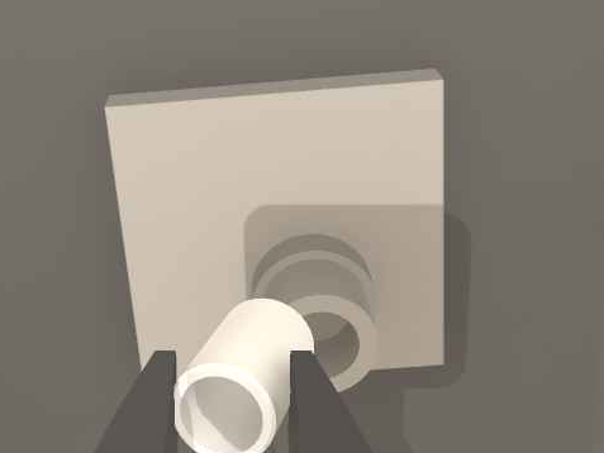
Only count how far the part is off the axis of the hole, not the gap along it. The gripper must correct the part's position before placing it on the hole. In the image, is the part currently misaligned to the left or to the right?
To the left

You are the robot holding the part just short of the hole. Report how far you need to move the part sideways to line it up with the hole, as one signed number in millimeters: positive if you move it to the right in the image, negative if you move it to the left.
+10 mm

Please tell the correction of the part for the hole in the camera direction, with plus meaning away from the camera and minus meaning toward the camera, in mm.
+23 mm

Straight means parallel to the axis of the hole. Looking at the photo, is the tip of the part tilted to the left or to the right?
To the right.

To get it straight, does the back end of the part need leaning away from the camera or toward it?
Away from the camera

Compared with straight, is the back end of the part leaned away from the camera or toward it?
Toward the camera

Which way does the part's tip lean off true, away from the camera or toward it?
Away
